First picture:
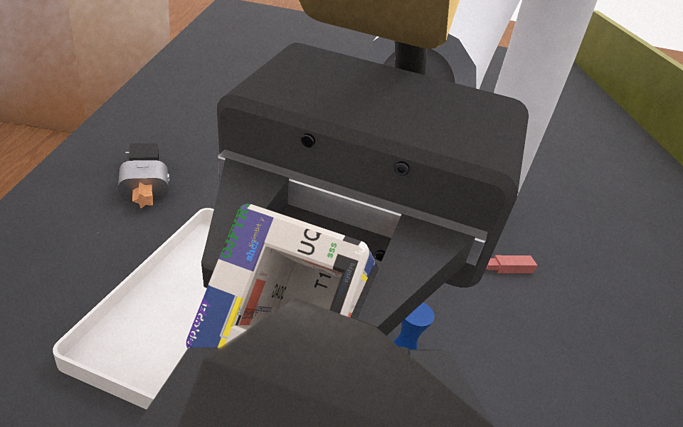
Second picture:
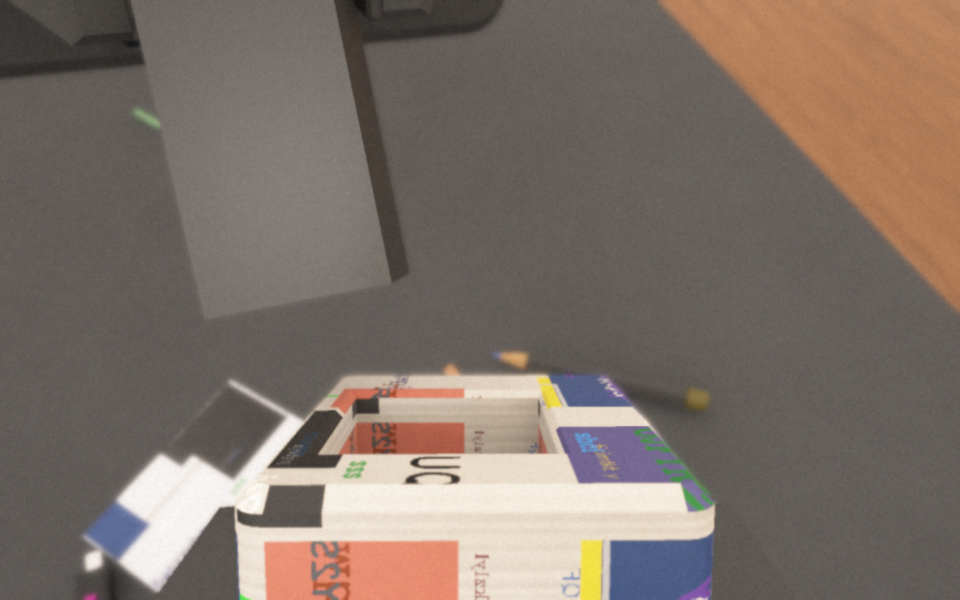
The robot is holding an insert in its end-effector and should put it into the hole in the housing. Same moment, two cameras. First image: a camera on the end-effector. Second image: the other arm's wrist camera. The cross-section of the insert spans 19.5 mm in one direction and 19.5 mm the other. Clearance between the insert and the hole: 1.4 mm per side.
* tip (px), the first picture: (320, 353)
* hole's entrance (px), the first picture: (287, 299)
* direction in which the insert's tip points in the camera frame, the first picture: [-0.04, 0.14, 0.99]
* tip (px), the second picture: (319, 293)
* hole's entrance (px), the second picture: (443, 416)
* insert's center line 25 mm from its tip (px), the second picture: (272, 76)
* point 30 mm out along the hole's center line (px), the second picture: (441, 128)
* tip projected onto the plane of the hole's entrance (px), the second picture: (322, 397)
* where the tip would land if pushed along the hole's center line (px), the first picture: (329, 350)
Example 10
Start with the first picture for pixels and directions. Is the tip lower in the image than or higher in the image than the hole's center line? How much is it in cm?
lower, 1.28 cm
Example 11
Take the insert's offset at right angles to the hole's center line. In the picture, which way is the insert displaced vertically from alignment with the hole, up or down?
Down
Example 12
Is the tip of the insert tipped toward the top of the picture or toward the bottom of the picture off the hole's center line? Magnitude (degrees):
up, 5°
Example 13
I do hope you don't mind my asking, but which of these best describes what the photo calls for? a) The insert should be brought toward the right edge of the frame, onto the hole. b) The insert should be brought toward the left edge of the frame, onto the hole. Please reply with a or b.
b
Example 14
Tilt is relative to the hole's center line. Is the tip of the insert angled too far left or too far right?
Too far left
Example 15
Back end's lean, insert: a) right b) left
a
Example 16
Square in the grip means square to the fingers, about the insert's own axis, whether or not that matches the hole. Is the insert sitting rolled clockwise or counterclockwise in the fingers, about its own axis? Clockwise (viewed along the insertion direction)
clockwise
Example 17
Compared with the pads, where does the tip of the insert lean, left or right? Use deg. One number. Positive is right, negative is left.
0
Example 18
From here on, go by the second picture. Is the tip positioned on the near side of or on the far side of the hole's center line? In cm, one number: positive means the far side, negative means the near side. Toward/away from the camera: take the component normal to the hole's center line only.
+1.03
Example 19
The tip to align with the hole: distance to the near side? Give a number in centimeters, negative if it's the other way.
+1.03
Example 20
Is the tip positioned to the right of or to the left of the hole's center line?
left
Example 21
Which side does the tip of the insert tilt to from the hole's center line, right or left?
right
